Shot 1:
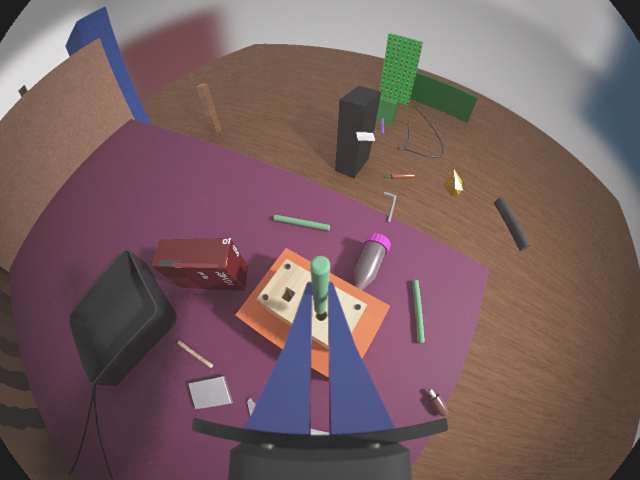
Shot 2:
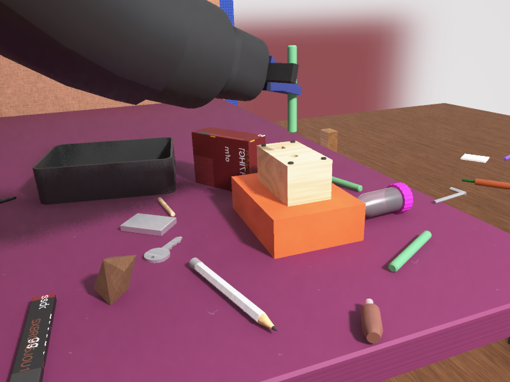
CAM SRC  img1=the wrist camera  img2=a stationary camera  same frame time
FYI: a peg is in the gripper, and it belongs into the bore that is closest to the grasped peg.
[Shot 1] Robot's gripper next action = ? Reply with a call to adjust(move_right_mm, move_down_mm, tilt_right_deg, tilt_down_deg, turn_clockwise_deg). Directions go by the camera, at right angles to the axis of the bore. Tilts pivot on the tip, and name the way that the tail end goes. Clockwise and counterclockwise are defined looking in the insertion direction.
adjust(0.7, -0.2, 0, 0, 0)
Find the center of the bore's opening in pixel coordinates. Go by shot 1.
(320, 315)
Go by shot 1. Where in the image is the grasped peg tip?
(320, 308)
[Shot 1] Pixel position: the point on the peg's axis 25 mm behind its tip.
(320, 298)
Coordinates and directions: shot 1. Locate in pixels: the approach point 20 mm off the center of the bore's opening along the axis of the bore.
(321, 309)
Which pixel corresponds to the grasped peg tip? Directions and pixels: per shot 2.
(292, 132)
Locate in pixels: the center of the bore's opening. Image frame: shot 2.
(292, 155)
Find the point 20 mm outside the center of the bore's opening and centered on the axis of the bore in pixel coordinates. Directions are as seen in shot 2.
(292, 134)
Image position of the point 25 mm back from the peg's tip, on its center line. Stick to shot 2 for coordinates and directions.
(292, 104)
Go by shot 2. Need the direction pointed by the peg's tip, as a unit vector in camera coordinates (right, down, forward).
[0.03, 0.93, 0.35]
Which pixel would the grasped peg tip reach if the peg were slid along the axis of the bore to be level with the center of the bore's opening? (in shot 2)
(292, 155)
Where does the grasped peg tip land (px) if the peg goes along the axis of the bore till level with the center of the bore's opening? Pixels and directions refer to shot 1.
(320, 315)
